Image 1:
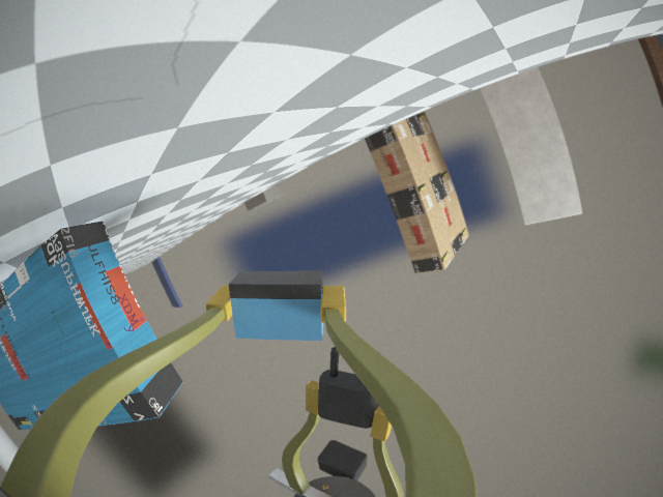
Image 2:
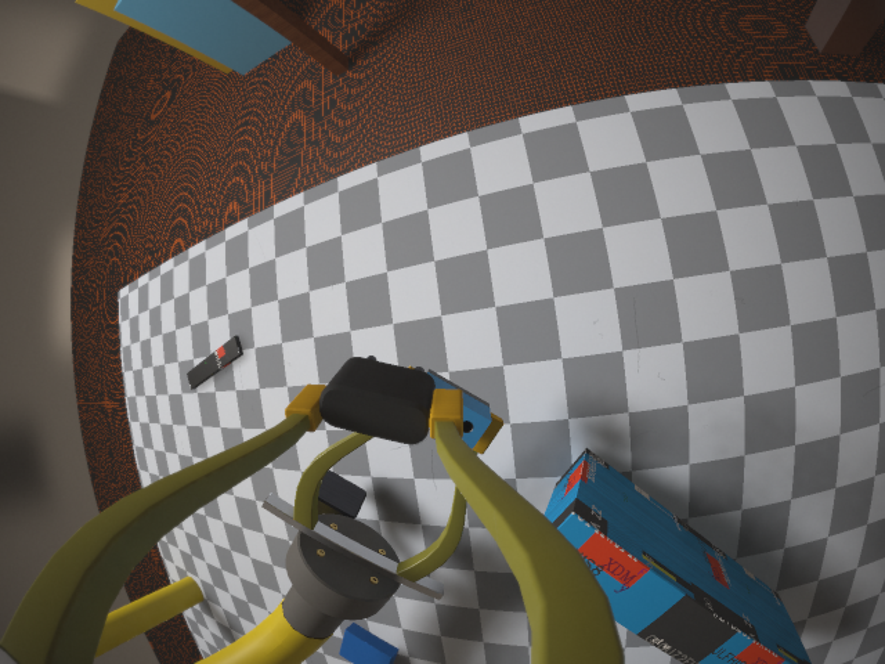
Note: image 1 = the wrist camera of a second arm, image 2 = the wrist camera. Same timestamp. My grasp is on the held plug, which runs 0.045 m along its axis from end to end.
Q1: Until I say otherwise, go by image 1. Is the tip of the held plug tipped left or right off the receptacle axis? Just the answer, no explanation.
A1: right
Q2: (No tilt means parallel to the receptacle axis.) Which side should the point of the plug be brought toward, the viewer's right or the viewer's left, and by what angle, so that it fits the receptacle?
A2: The viewer's left, 4°
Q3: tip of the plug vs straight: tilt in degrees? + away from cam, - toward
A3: +3°
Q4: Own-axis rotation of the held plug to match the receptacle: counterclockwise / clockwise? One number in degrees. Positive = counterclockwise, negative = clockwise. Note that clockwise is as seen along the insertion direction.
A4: -18
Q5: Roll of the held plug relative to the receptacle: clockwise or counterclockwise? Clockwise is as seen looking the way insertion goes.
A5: counterclockwise
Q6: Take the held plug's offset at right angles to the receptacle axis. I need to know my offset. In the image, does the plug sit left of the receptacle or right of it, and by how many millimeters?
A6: Right of it, 32.8 mm
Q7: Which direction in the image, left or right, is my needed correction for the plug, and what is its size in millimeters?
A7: Left, 32.8 mm
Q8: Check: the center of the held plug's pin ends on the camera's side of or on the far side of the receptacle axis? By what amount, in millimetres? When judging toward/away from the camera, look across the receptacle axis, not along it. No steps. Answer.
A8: far side, 13.2 mm
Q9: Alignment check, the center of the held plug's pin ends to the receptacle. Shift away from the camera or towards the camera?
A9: towards
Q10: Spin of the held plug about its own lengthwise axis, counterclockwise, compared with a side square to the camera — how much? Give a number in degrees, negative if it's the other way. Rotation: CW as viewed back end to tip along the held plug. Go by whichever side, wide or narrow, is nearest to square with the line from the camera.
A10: 12
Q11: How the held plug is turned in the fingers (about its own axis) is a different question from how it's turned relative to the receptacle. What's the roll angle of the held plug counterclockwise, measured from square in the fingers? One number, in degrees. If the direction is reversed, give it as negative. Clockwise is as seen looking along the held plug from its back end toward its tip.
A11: -12
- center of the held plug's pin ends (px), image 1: (353, 351)
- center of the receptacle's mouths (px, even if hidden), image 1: (281, 330)
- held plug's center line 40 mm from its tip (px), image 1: (347, 411)
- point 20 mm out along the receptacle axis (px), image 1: (284, 367)
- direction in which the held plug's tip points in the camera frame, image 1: [0.05, -0.98, -0.18]
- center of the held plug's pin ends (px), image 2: (395, 365)
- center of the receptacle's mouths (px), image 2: (448, 416)
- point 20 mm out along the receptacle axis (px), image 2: (446, 435)
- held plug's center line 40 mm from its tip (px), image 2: (375, 410)
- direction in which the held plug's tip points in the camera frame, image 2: [0.03, -0.25, 0.97]
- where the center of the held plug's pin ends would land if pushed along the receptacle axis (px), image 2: (403, 353)
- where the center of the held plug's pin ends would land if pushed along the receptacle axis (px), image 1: (354, 314)
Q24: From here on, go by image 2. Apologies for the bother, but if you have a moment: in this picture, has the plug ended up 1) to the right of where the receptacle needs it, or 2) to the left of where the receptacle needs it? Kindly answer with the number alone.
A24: 2
